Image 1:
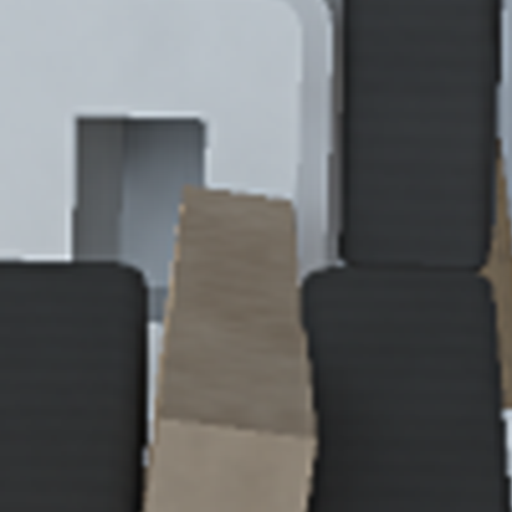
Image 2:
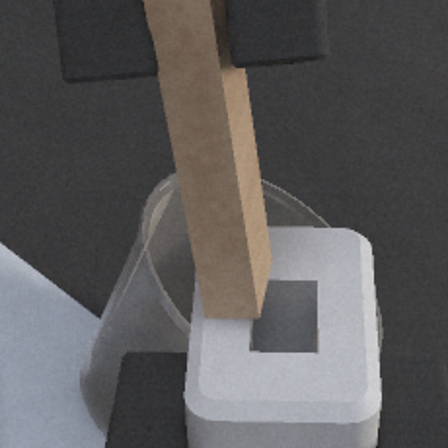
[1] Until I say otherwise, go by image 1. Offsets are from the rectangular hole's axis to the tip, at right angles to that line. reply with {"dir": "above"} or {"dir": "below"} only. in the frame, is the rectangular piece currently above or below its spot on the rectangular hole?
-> {"dir": "below"}
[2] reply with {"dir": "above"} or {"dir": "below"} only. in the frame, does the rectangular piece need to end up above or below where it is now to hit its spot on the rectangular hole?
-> {"dir": "above"}
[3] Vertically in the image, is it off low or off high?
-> Low
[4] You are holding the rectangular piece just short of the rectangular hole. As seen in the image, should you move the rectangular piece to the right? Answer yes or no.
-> No
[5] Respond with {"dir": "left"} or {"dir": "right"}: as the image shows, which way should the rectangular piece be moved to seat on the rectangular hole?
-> {"dir": "left"}
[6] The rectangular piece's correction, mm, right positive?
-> -5.4 mm
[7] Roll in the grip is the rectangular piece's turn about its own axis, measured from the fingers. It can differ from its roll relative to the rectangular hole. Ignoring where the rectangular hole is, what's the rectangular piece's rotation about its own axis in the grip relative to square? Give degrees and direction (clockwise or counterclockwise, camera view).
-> 6.6° clockwise
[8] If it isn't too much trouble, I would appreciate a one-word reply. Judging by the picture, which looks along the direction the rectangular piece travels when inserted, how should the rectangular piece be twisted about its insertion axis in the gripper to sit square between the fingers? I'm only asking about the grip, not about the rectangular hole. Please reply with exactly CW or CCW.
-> CCW
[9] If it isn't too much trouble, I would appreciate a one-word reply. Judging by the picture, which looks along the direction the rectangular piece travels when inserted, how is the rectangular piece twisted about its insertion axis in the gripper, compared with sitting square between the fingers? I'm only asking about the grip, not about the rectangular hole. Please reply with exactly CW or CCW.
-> CW
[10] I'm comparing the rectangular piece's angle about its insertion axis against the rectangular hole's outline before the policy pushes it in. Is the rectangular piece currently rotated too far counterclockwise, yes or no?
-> No.
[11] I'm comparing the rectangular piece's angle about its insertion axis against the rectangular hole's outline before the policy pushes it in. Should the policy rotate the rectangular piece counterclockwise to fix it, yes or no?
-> Yes.
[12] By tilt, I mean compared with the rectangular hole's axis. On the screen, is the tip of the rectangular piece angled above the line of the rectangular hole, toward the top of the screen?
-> Yes
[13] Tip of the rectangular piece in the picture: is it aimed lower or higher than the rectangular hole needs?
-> higher
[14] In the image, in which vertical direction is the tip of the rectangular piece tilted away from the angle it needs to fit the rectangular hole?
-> Up
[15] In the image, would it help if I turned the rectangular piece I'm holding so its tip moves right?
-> Yes
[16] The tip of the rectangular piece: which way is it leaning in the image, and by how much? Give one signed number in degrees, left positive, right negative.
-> 6.8°
